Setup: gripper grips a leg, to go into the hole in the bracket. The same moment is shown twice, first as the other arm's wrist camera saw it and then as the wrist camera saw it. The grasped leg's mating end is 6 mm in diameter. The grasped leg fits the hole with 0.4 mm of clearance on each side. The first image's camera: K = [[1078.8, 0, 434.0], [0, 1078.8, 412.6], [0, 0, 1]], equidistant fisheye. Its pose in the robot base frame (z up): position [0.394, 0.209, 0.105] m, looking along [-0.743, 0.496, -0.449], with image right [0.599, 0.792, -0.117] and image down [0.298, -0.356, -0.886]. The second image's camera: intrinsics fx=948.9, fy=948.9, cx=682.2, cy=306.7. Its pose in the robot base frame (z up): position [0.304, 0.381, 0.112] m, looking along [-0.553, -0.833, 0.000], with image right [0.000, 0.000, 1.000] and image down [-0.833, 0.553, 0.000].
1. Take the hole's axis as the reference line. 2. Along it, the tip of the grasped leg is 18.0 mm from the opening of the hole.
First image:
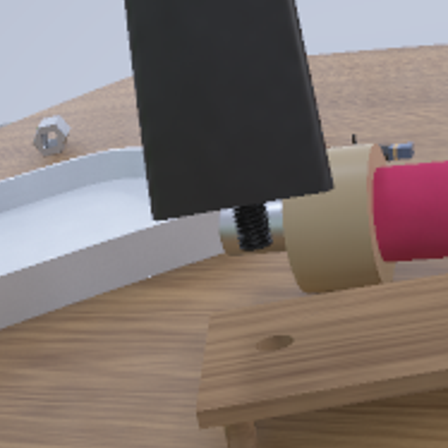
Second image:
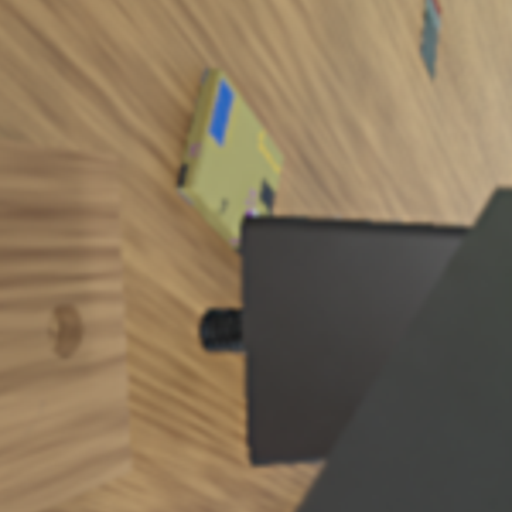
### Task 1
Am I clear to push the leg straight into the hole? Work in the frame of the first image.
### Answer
Yes. It's lined up and straight, so guide it straight in.
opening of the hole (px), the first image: (274, 343)
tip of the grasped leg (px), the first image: (256, 245)
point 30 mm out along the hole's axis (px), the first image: (243, 177)
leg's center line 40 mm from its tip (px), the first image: (215, 11)
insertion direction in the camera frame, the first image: [0.12, 0.89, 0.45]
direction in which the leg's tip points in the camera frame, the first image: [0.12, 0.89, 0.45]
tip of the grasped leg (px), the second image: (209, 330)
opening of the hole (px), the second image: (65, 330)
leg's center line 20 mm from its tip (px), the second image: (369, 330)
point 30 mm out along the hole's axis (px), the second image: (305, 330)
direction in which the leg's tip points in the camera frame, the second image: [-1.00, 0.00, 0.00]
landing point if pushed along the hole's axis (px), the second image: (65, 330)
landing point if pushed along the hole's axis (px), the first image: (274, 343)
